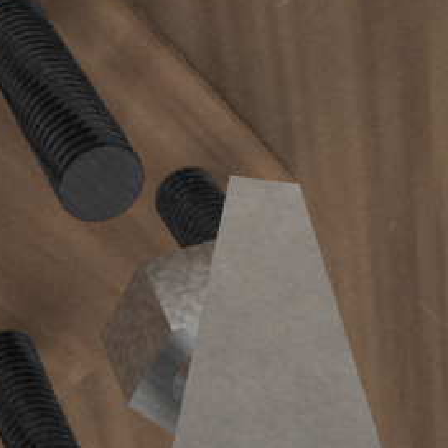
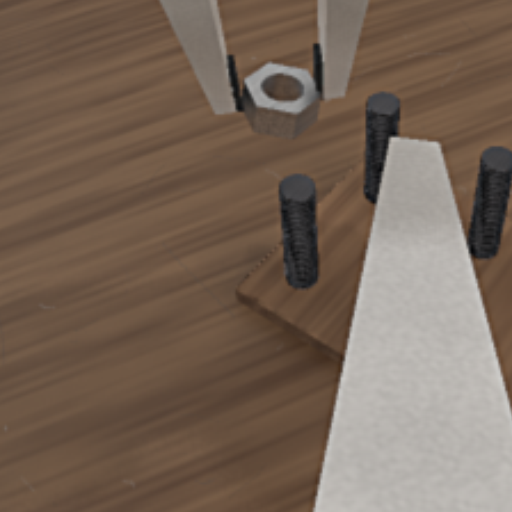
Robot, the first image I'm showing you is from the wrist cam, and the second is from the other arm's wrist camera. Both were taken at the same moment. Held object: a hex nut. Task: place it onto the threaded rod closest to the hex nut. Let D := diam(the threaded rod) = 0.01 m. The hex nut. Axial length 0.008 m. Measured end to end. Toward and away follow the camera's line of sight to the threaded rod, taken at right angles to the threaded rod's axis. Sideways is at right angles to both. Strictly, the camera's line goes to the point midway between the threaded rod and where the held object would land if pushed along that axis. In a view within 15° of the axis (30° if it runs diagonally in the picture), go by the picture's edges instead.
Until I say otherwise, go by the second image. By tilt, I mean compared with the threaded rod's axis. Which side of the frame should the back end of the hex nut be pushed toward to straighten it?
Left
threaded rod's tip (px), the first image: [103, 185]
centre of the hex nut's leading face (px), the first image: [195, 303]
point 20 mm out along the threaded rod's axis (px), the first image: [168, 295]
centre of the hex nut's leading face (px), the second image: [278, 114]
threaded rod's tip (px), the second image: [297, 186]
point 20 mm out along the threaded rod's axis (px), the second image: [294, 130]
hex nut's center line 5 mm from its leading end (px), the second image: [281, 98]
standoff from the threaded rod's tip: 26.0 mm
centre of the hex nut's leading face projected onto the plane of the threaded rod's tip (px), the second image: [283, 188]
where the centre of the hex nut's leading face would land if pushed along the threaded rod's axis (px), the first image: [105, 157]
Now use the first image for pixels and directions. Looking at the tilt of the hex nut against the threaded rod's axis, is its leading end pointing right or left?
right
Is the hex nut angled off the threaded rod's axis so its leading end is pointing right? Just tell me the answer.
yes
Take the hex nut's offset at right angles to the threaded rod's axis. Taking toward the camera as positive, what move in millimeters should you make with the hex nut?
-3.1 mm
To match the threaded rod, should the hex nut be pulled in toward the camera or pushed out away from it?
Pushed out
